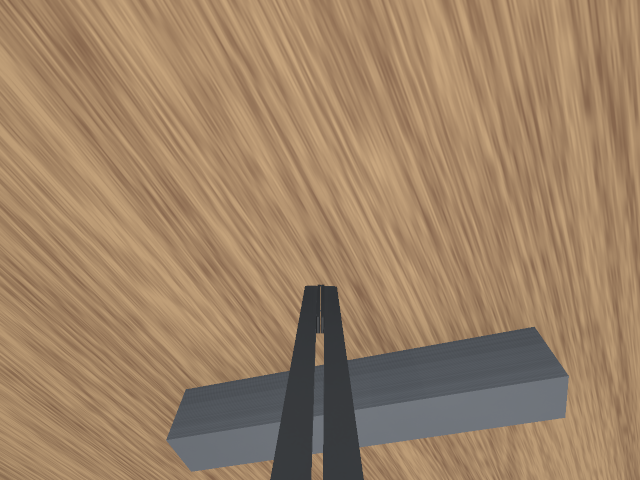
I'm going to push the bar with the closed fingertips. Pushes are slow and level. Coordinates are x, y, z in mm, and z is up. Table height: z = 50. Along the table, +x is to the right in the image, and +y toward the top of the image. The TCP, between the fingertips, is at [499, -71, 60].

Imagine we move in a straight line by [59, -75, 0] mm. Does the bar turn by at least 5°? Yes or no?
Yes

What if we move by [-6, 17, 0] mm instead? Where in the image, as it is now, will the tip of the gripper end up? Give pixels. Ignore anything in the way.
[307, 260]
